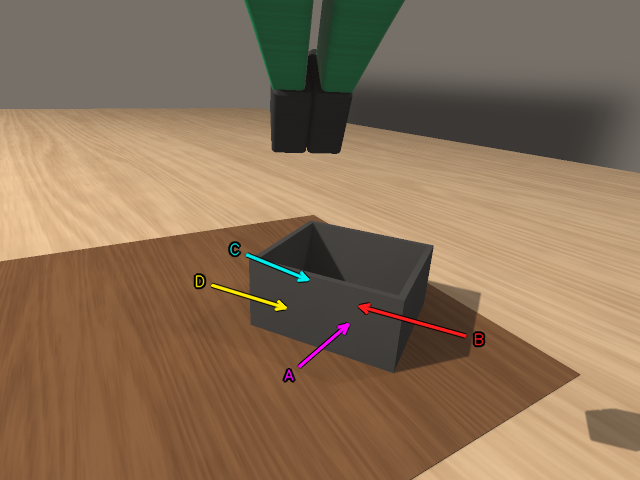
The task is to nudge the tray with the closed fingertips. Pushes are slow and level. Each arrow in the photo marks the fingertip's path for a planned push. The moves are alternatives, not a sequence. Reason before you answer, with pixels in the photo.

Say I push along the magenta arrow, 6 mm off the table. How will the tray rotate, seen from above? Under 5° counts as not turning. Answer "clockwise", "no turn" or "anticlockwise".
Center of mass: (344, 290)
Path: (299, 366) to (347, 324)
Looking along the push, its line passes 14 mm right of the center of mass.
Pushing on the right turns it counterclockwise.
Answer: anticlockwise

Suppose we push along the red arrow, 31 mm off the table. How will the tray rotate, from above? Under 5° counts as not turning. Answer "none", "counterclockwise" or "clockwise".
Center of mass: (344, 290)
Path: (465, 335) to (360, 306)
Looking along the push, its line passes 34 mm left of the center of mass.
Pushing on the left turns it clockwise.
Answer: clockwise
